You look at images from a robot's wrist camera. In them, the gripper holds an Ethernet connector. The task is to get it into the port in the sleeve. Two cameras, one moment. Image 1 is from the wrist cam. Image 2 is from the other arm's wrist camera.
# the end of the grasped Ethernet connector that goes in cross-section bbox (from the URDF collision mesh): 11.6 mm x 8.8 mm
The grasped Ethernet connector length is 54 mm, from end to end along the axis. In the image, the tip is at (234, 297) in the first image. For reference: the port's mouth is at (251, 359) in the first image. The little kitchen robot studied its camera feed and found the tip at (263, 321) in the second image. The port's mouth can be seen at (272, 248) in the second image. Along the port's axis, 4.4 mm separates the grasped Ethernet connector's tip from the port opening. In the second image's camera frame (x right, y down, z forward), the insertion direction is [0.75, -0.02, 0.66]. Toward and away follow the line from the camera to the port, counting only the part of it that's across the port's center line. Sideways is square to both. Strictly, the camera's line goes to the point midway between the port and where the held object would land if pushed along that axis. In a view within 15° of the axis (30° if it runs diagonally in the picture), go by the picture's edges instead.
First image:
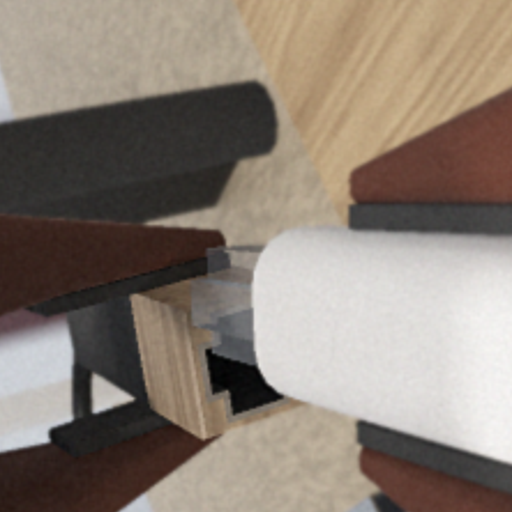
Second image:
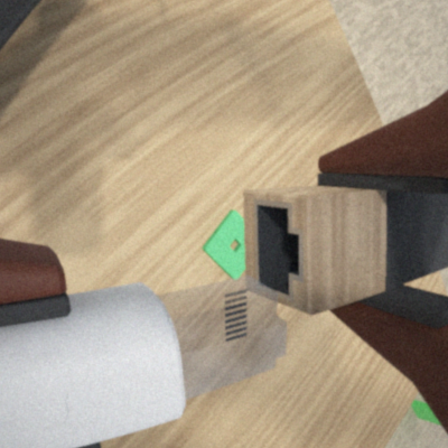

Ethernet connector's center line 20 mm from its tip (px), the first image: (341, 316)
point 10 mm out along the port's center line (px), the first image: (296, 376)
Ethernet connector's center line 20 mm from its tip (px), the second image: (121, 360)
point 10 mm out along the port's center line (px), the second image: (211, 258)
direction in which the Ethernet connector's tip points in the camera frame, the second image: [0.77, -0.06, 0.64]
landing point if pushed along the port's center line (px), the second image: (288, 314)
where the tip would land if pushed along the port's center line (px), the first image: (216, 292)
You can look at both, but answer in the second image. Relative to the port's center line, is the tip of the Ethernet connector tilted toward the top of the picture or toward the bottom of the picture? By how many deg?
2° up
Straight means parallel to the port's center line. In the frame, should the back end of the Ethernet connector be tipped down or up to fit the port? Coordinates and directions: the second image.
up
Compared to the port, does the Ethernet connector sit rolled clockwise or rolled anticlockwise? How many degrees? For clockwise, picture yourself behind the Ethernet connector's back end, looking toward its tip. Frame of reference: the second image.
8° clockwise
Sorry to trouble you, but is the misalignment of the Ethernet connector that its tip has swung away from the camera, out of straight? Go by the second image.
No
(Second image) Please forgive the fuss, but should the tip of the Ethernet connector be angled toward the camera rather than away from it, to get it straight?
No
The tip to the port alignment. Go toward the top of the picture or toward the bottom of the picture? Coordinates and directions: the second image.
up
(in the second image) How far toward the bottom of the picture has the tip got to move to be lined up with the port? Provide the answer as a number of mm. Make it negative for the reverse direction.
-9.6
